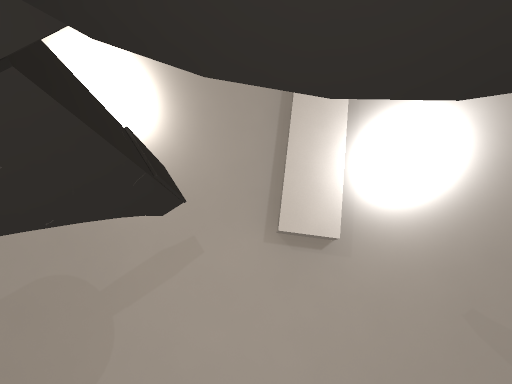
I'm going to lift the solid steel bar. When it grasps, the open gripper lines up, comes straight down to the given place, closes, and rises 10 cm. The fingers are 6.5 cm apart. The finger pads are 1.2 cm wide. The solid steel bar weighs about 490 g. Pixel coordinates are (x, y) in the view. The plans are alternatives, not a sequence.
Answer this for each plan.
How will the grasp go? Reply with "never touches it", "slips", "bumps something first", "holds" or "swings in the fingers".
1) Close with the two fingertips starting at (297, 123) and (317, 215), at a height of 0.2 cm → bumps something first
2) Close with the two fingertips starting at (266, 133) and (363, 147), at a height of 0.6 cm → holds
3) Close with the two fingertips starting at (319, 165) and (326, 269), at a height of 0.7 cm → bumps something first
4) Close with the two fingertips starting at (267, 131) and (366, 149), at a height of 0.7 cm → holds
